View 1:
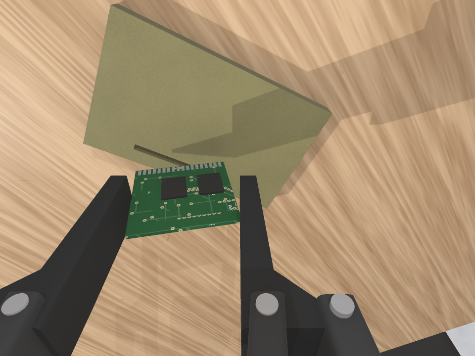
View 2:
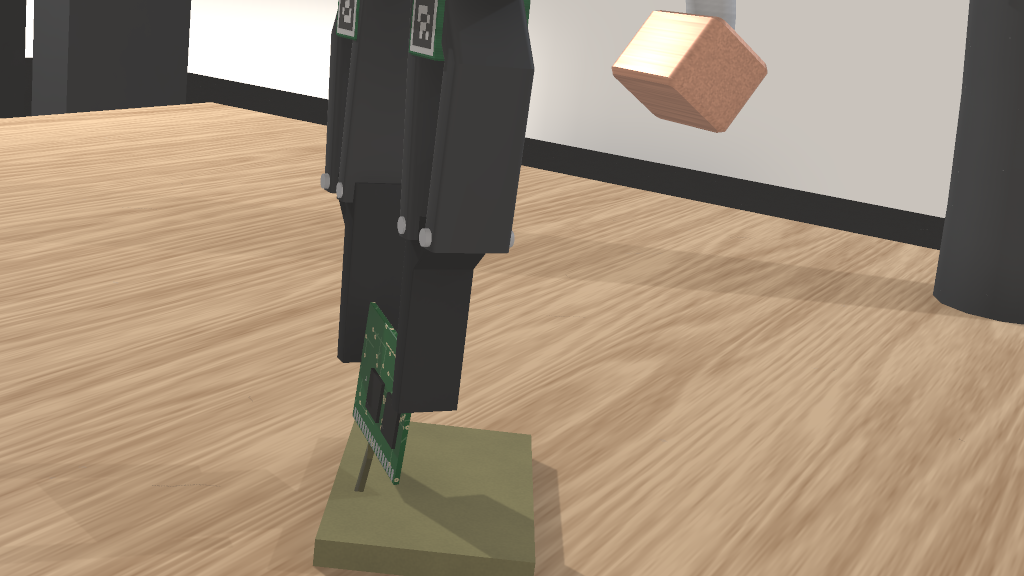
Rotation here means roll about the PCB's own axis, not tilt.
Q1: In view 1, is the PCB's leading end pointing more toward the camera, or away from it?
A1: Away
